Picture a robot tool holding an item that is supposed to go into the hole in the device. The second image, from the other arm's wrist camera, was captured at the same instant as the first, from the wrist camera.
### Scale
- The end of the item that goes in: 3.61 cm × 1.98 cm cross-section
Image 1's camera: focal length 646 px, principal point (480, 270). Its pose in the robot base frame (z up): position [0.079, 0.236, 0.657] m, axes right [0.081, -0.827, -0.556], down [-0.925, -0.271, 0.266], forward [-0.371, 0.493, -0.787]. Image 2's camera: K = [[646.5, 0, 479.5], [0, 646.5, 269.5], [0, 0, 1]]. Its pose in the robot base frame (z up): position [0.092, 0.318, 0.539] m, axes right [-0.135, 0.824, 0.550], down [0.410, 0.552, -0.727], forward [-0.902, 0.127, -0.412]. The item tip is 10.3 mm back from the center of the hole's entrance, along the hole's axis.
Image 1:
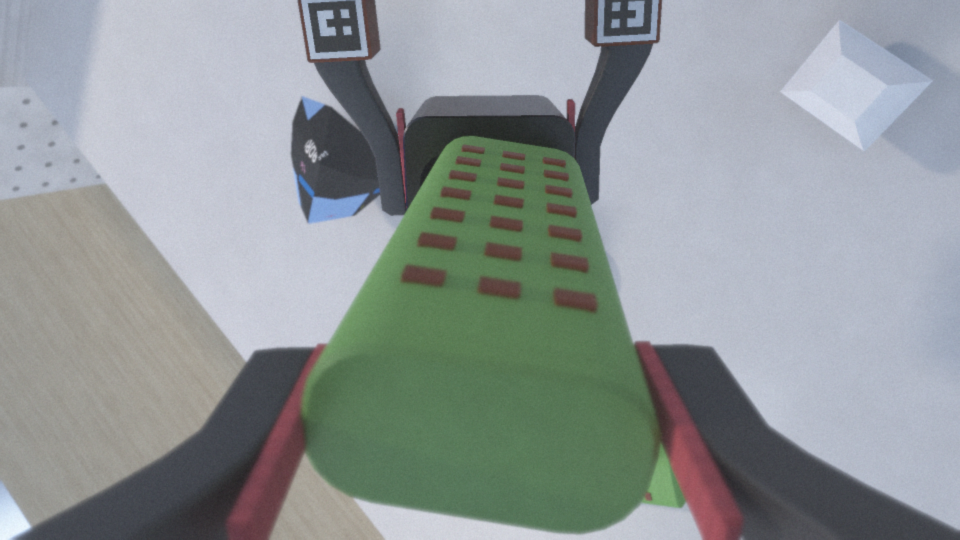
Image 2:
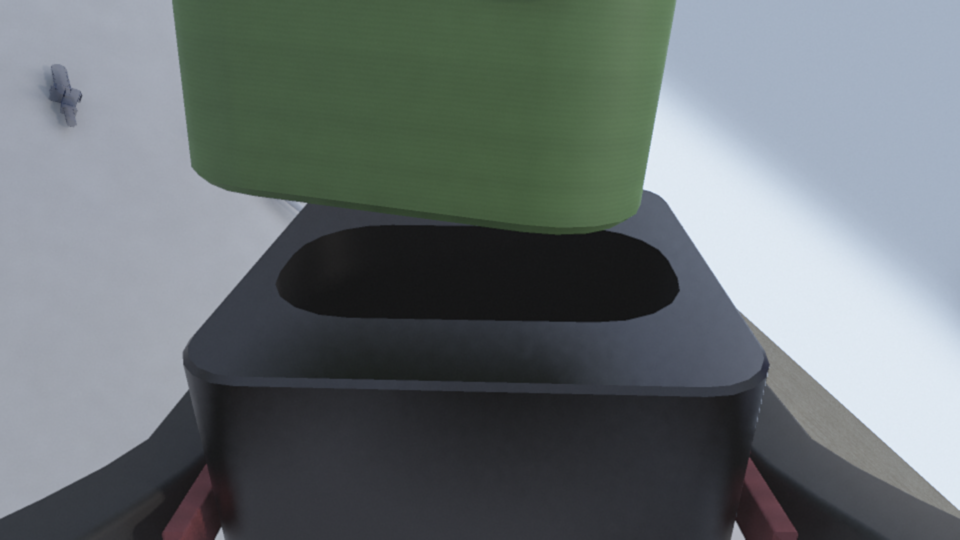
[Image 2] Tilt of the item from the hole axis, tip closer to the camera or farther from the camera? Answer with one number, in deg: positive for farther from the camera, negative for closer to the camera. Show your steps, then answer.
Tip at (419, 179)
10 mm back along its center line: (423, 54)
If it were straight, that would be at (413, 54)
The difference has a component of 0.3 px farther from the camera
At about 1.67 px/mm, that's 0.3 / 1.67 = 0.2 mm
Its rear end leans asin(0.2 / 10) = 1° that way, so its tip points closer to the camera
=> -1
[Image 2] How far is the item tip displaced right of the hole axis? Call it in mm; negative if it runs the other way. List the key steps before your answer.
Tip at (419, 179), hole at (477, 265)
Gap along the axis ≈ 10.3 mm
Pushed straight in, it lands at (424, 289)
Its miss has a component of 53.6 px left
Scale that way ≈ 10.64 px/mm
Offset = 53.6 / 10.64 = 5.0 mm
=> -5.0
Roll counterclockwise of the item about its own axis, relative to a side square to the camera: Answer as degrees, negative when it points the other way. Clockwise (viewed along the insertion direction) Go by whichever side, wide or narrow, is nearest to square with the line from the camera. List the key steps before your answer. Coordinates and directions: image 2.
Across its tip, its midline runs from (229, 156) to (627, 205)
Square to the camera, that would run from (206, 170) to (619, 188)
So it's rolled about 16° clockwise
=> -16
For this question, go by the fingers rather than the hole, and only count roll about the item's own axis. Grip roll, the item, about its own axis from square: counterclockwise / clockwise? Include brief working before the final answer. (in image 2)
Across its tip, its midline runs from (229, 156) to (627, 205)
Square in the fingers, that would run from (215, 163) to (624, 195)
So it's rolled about 9° clockwise
=> Clockwise
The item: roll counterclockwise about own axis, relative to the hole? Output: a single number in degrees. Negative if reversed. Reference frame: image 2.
-9
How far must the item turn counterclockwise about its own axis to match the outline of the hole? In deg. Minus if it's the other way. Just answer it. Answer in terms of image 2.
9
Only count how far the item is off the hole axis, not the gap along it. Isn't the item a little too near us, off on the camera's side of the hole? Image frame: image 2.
Yes
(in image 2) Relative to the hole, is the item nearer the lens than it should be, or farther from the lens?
Nearer
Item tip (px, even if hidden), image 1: (508, 180)
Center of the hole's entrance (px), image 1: (490, 191)
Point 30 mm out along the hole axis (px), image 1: (491, 223)
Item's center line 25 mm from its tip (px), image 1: (505, 210)
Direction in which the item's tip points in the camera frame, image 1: [0.07, -0.38, 0.92]
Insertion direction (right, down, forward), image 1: [0.00, -0.36, 0.93]
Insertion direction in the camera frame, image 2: [0.00, 0.90, 0.43]
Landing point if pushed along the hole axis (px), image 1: (507, 172)
